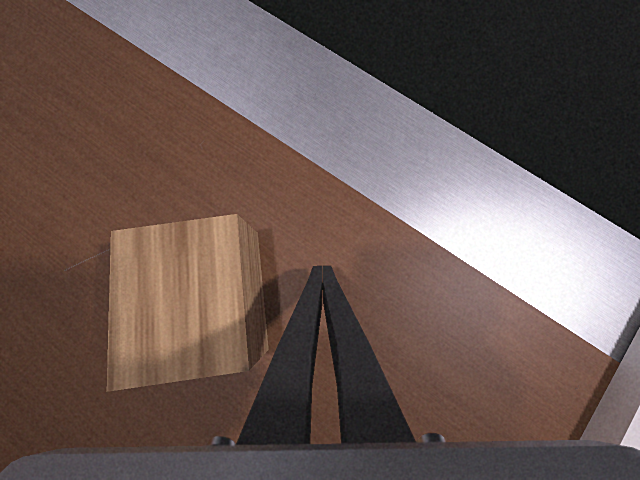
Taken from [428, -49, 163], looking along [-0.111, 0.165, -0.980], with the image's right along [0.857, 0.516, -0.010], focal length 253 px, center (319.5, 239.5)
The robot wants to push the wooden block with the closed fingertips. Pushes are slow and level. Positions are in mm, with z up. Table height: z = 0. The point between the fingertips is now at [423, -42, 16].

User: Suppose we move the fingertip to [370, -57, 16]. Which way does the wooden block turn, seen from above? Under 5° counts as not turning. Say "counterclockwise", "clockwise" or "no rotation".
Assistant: counterclockwise

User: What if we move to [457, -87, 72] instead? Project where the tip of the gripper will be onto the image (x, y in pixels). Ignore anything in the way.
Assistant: [341, 446]

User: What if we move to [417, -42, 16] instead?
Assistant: [313, 269]

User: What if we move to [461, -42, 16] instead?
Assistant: [380, 311]

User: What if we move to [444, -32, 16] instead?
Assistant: [362, 280]

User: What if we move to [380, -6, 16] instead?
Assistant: [292, 189]
